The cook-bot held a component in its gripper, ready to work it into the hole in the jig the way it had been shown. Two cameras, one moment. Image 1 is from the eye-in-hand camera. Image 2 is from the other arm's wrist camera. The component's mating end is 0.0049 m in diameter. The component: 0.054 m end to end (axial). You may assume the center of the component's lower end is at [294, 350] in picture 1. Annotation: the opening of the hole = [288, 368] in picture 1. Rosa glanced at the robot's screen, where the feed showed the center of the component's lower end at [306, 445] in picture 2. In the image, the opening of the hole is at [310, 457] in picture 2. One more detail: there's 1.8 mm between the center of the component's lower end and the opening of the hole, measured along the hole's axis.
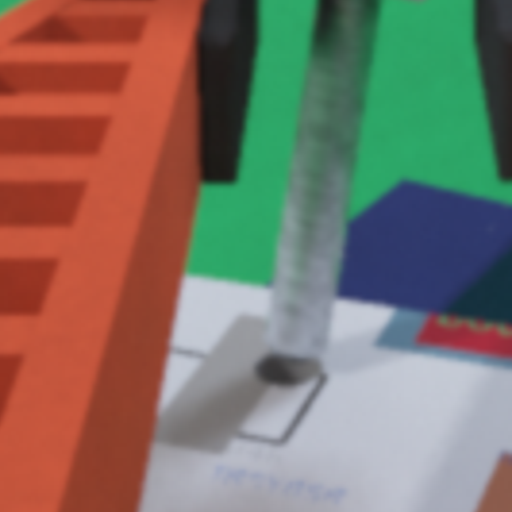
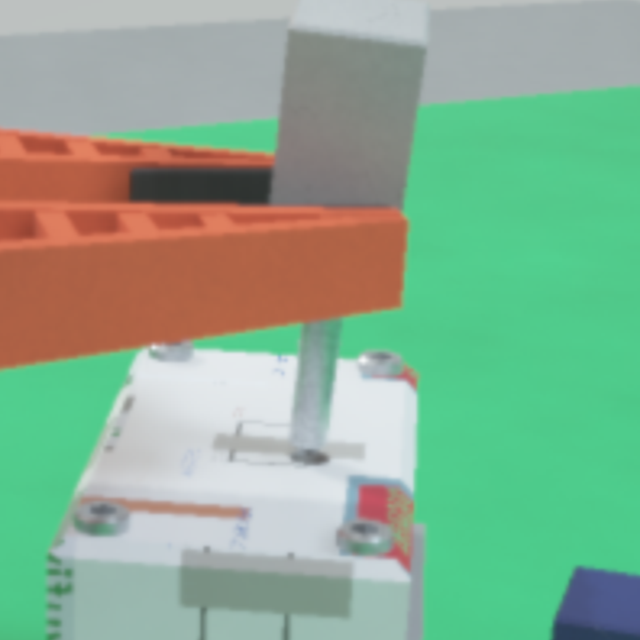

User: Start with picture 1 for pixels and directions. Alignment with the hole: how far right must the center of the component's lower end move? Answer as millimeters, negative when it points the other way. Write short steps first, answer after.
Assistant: Leading end at [294, 350], hole at [288, 368]
Gap along the axis ≈ 1.8 mm
Pushed straight in, it lands at [294, 372]
Its miss has a component of 6.2 px right
Scale that way ≈ 13.0 px/mm
Offset = 6.2 / 13.0 = 0.5 mm
Final answer: -0.5
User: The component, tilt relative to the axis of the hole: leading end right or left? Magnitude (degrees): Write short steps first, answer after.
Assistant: Leading end at [294, 350]
20 mm back along its center line: [332, 105]
If it were straight, that would be at [290, 104]
The difference has a component of 42.7 px right
At about 13.39 px/mm, that's 42.7 / 13.39 = 3.2 mm
Its back end leans asin(3.2 / 20) = 9° that way, so its leading end points left
Final answer: 9 degrees left
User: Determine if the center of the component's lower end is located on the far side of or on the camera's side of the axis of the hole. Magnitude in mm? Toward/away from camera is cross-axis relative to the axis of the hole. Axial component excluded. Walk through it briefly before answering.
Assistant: Picture 1: leading end at [294, 350], hole at [288, 368]
Picture 2: leading end at [306, 445], hole at [310, 457]
Let g be the gap along the axis, d the offset away from picture 1's camera, and s the offset to the right in picture 1
s ≈ 0.5 mm
In picture 1 it looks 1.2 mm out along the axis: 0.87 g + 0.5 d = 1.2
In picture 2 it looks -0.5 mm across the axis (right is positive): 0.95 d + 0.32 s = -0.5
Solving: g = 1.8 mm, d = -0.7 mm
Final answer: 0.7 mm to the camera's side
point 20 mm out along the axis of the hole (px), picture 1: [284, 123]
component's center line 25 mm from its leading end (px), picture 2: [330, 257]
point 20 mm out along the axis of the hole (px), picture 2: [318, 301]
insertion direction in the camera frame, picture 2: [-0.05, 0.89, 0.46]
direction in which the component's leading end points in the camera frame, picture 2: [-0.10, 0.81, 0.58]
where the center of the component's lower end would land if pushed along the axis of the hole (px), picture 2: [306, 459]
